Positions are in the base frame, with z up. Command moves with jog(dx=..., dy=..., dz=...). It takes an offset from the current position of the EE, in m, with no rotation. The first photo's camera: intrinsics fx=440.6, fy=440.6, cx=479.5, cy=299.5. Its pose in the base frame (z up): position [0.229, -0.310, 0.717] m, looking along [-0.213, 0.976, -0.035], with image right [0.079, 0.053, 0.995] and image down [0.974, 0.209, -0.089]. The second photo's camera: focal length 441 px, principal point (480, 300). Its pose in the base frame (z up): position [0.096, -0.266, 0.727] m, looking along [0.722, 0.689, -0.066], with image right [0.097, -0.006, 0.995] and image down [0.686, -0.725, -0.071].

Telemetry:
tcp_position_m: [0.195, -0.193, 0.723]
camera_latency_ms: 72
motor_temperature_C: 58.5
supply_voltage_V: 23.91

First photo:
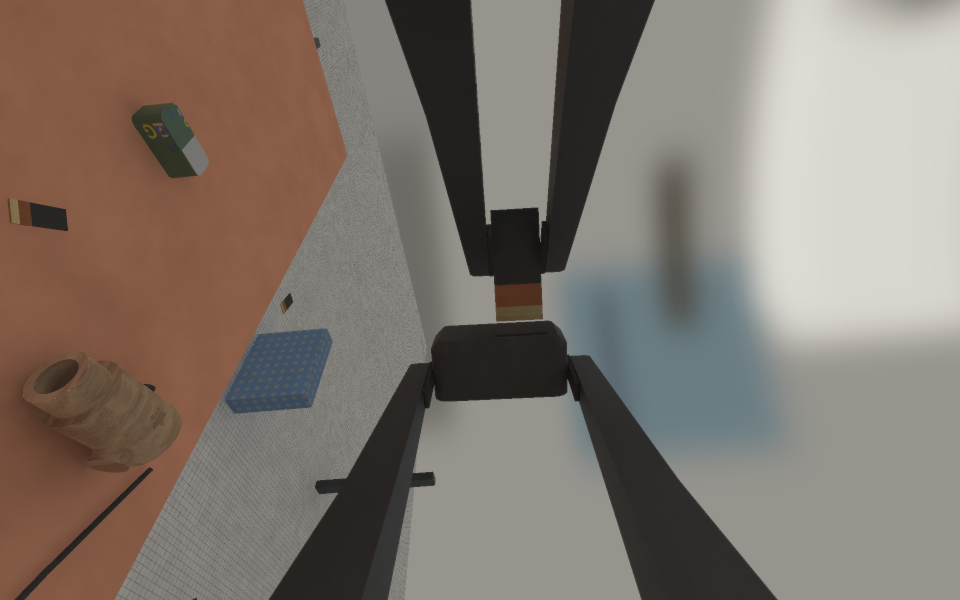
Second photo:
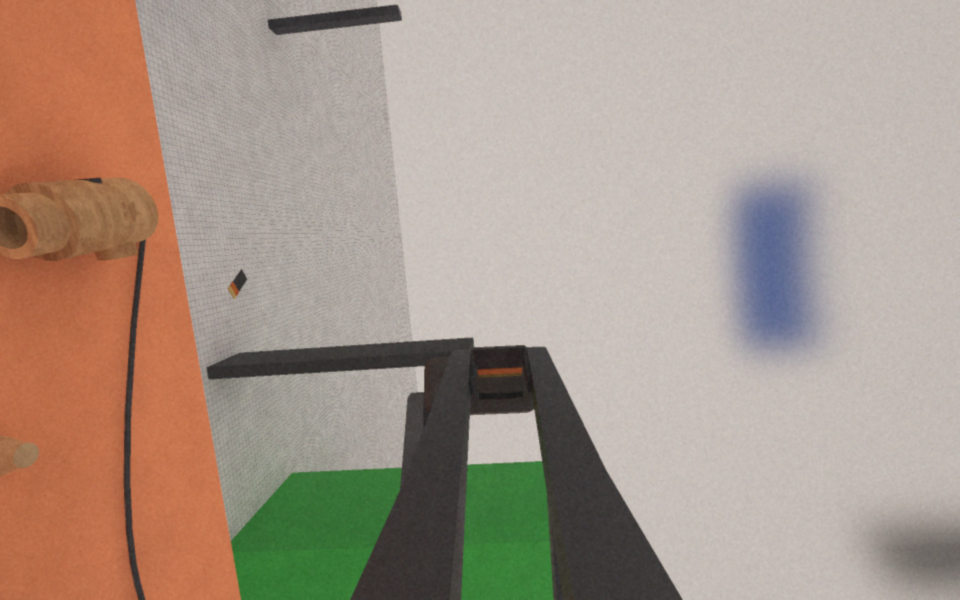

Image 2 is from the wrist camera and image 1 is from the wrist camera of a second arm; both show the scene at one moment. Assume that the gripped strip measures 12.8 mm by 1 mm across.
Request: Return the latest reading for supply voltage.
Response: 23.91 V
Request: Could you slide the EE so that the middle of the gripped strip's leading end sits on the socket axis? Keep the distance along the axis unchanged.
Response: jog(dx=0.003, dy=-0.005, dz=0.000)
